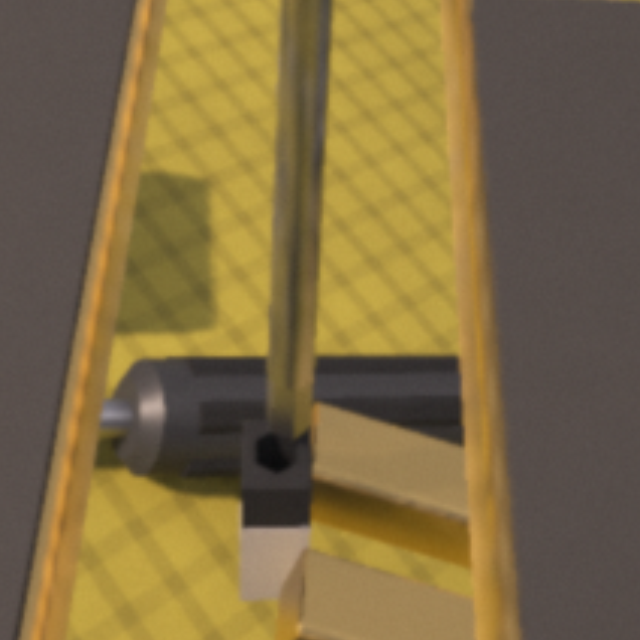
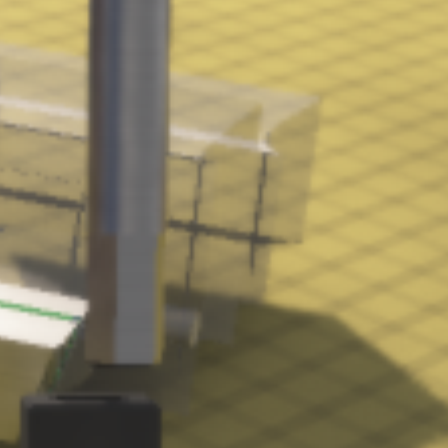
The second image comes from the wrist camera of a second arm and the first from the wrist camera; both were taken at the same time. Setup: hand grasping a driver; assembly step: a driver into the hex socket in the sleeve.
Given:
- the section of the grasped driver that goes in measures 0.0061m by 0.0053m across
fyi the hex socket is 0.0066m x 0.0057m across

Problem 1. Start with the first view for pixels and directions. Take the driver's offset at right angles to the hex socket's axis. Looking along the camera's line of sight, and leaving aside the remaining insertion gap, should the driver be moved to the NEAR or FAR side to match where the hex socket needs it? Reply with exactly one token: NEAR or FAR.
NEAR
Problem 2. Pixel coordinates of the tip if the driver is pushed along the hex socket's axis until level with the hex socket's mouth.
(288, 434)
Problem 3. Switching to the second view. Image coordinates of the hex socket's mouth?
(89, 398)
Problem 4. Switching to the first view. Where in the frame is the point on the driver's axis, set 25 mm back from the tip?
(294, 287)
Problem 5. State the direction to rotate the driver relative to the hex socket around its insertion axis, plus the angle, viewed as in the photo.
clockwise, 12°
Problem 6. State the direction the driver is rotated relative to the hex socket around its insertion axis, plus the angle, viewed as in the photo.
counterclockwise, 12°
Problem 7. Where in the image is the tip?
(288, 421)
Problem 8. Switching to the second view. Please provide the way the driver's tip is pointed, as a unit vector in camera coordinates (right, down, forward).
[-0.01, 0.98, 0.20]
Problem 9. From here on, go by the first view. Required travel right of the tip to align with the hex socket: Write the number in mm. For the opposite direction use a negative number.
-1.4
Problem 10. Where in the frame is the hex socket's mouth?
(277, 451)
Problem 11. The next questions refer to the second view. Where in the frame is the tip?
(123, 366)
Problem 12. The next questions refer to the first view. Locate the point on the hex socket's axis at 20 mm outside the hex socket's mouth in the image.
(280, 347)
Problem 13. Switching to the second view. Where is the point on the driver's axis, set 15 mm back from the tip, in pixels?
(127, 166)
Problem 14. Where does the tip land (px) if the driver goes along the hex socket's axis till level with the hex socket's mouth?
(123, 400)
